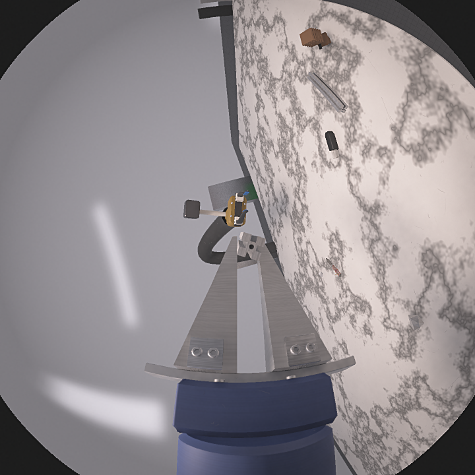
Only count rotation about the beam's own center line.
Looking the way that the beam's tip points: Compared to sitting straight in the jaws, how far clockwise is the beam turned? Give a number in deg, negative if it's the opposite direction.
17
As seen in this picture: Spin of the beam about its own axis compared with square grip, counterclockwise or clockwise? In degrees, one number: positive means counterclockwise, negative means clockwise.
-17
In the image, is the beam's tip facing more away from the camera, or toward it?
away
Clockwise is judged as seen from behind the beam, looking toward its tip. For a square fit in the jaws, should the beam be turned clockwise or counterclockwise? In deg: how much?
17° counterclockwise
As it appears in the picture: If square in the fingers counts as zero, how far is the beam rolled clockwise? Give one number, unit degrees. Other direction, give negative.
17
